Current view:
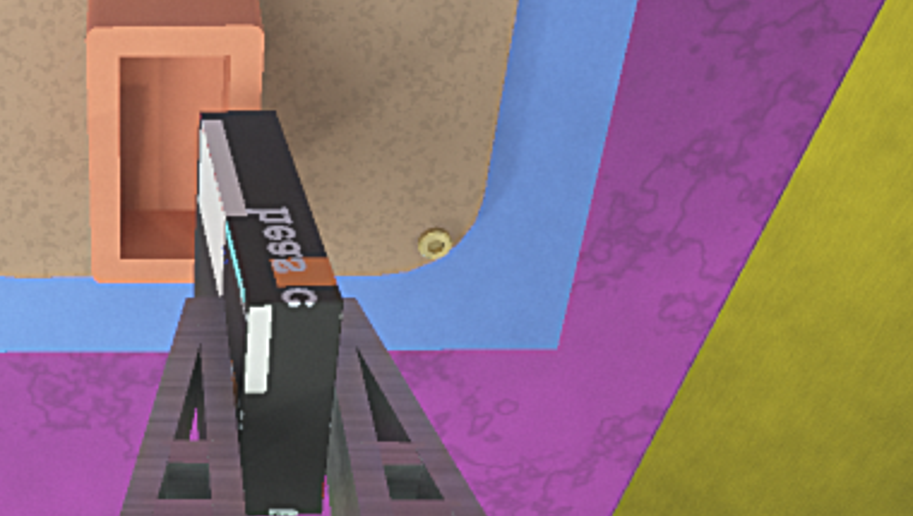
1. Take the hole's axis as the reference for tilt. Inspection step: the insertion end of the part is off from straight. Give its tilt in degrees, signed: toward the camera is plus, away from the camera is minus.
-6°
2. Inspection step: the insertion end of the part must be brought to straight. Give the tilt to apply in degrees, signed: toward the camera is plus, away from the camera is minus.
6°
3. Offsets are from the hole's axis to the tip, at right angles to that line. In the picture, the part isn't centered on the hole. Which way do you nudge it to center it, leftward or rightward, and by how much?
Leftward, 6 mm
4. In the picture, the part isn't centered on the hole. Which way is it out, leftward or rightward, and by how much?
Rightward, 6 mm
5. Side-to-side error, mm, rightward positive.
6 mm
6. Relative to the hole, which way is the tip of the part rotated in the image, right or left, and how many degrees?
Left, 4 degrees
